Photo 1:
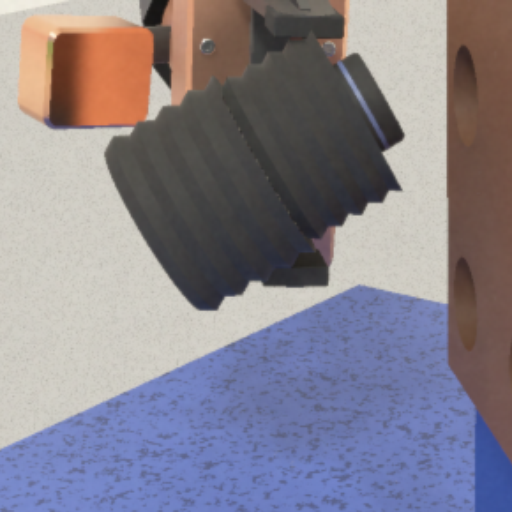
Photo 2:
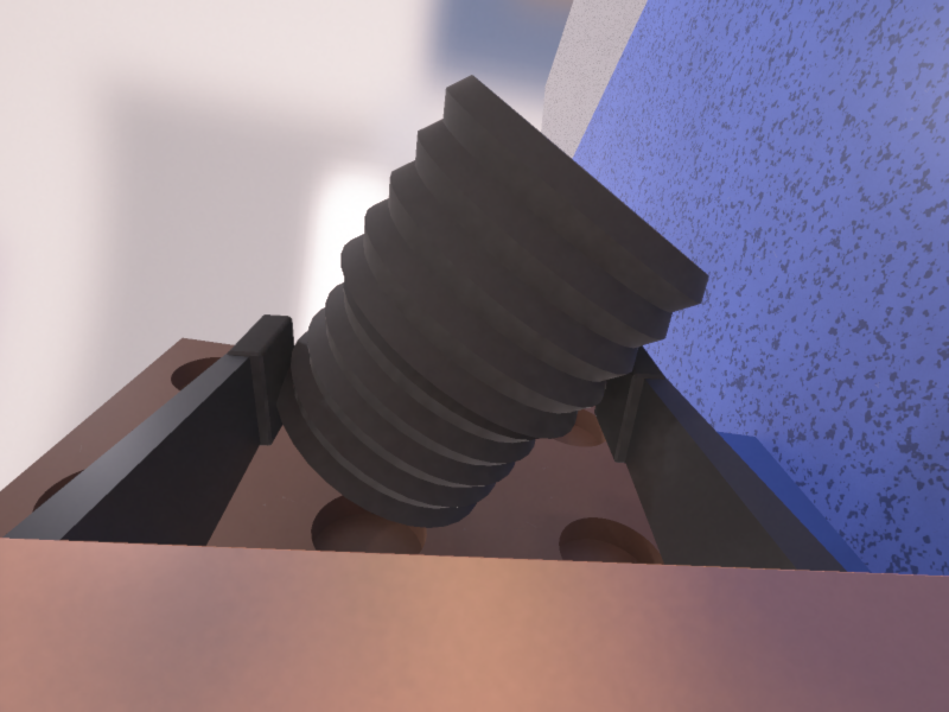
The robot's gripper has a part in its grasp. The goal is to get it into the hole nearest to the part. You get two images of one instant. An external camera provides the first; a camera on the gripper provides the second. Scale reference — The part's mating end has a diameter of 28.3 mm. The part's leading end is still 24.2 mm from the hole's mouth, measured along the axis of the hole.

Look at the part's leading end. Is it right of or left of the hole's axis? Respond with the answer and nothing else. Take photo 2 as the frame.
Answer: Left

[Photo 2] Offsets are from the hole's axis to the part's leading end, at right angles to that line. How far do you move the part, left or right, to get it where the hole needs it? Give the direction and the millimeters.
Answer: 2.3 mm right

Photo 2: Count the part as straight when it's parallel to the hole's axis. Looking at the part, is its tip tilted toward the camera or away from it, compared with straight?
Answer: away

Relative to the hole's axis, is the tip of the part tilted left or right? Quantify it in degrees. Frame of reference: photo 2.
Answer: Left, 27 deg

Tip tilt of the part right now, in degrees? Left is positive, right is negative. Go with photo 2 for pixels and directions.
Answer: +27°
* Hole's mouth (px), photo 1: (465, 96)
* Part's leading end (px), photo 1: (381, 94)
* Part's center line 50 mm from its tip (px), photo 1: (230, 185)
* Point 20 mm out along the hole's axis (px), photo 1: (396, 101)
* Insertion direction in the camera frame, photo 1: [0.99, -0.10, 0.10]
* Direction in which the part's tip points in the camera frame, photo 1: [0.86, -0.49, -0.13]
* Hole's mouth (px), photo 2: (370, 528)
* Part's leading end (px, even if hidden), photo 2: (368, 448)
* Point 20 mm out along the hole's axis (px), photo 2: (377, 464)
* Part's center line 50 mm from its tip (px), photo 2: (503, 284)
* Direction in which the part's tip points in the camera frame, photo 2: [-0.60, 0.71, 0.37]
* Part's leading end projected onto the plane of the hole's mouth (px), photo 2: (361, 527)
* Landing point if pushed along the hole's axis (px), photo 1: (465, 88)
